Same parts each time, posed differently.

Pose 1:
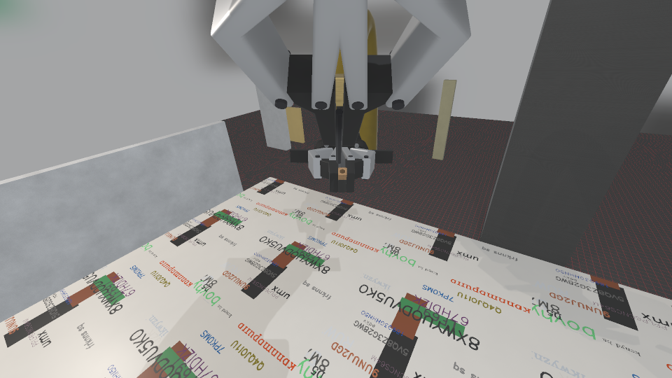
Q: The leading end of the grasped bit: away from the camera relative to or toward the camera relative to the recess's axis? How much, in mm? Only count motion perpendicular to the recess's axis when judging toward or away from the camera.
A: 1.2 mm away
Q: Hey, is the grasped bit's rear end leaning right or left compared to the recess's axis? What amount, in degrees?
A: 0°
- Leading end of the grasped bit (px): (338, 161)
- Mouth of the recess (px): (342, 171)

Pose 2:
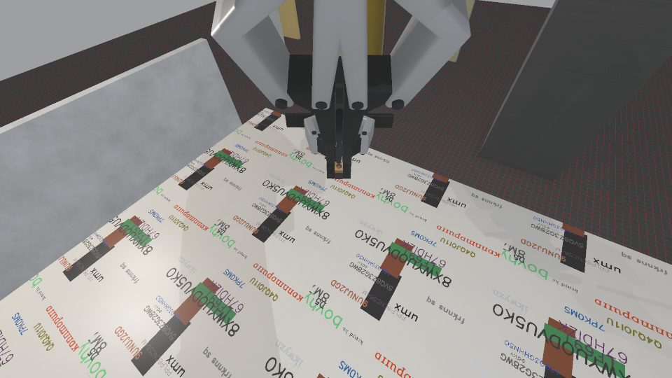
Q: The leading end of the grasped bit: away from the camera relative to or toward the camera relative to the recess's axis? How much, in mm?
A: 0.0 mm
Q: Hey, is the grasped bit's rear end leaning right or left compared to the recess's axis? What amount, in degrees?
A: 0°
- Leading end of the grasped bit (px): (338, 161)
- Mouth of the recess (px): (338, 166)

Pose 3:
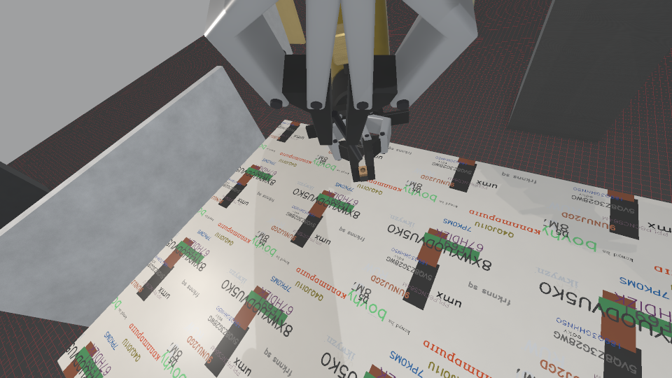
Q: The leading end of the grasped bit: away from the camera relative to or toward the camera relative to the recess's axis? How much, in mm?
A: 1.1 mm away
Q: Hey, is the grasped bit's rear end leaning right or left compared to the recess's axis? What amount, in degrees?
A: 8° left
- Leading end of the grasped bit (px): (360, 158)
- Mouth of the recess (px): (362, 170)

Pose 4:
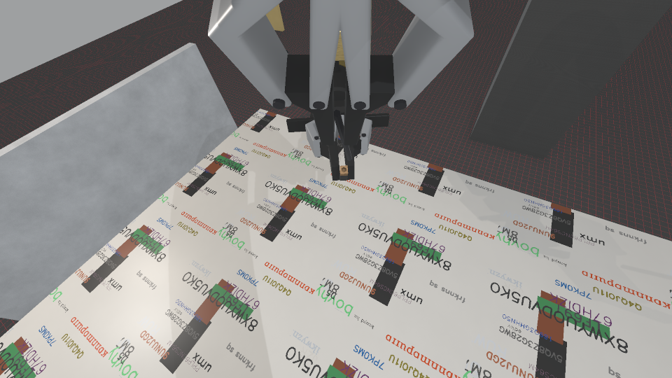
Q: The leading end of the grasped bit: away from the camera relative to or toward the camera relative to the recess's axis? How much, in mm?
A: 0.6 mm away
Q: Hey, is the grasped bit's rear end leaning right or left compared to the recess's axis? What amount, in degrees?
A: 8° left
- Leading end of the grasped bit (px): (349, 158)
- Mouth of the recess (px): (343, 169)

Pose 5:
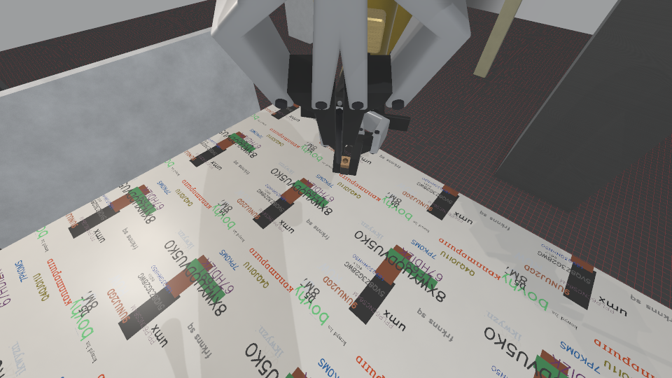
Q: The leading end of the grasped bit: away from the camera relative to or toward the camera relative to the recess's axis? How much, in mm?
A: 2.8 mm toward
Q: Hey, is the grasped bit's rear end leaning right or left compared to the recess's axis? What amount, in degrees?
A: 0°
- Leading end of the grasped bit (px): (338, 161)
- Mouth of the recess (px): (345, 160)

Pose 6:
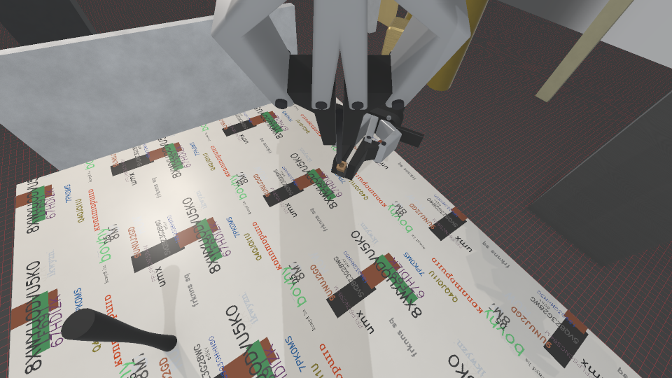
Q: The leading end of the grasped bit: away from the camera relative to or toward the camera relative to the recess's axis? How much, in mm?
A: 2.9 mm toward
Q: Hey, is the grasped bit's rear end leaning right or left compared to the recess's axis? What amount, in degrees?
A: 3° right
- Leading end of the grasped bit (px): (338, 161)
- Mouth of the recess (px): (341, 165)
